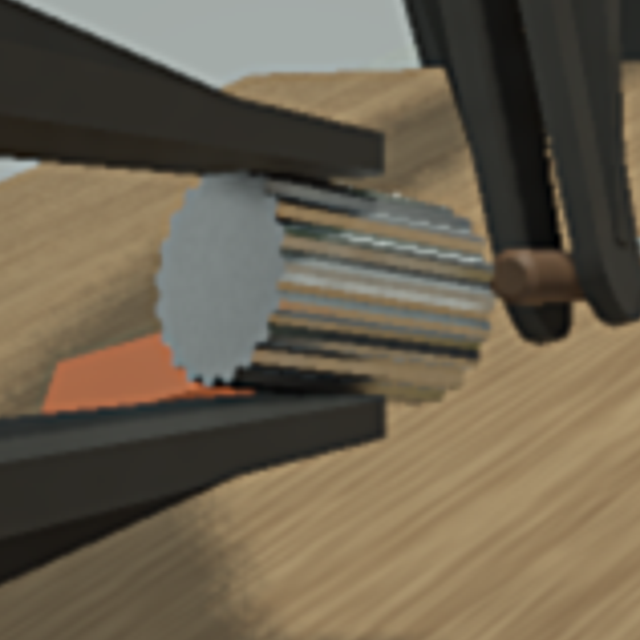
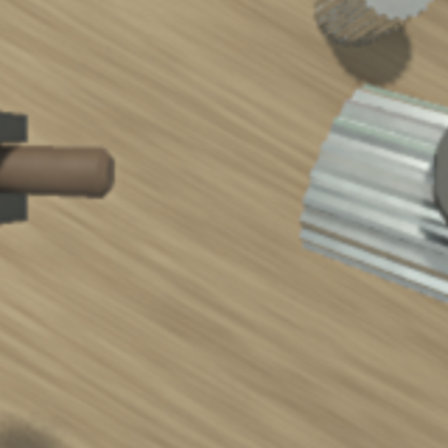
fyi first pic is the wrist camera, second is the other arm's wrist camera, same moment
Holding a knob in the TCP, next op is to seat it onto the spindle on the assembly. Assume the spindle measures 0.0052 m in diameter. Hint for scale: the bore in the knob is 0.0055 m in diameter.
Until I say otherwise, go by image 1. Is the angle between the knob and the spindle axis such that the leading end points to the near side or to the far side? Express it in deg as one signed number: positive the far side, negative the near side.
-20

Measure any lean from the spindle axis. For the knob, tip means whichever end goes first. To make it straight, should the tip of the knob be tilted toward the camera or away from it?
The tip should be tilted 20° away from the camera.

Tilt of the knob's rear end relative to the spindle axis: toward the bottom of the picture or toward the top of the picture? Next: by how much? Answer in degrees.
7 degrees up

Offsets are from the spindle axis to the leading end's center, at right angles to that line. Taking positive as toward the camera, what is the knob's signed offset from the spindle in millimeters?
+2 mm

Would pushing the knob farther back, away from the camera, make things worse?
No

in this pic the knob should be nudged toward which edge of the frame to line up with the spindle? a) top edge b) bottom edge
a

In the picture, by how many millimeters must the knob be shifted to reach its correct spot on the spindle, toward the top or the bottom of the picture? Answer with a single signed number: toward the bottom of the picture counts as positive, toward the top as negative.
-2 mm
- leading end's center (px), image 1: (422, 305)
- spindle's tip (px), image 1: (509, 276)
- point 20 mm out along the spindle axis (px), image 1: (409, 276)
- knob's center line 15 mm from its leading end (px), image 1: (275, 282)
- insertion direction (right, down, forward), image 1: [0.55, 0.02, 0.84]
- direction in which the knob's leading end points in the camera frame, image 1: [0.79, 0.14, 0.60]
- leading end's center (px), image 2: (337, 168)
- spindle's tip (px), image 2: (110, 173)
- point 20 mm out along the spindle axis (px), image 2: (321, 181)
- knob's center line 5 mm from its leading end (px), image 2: (390, 185)
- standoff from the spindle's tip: 21 mm
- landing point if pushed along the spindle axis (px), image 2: (117, 160)
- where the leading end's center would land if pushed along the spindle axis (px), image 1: (528, 301)
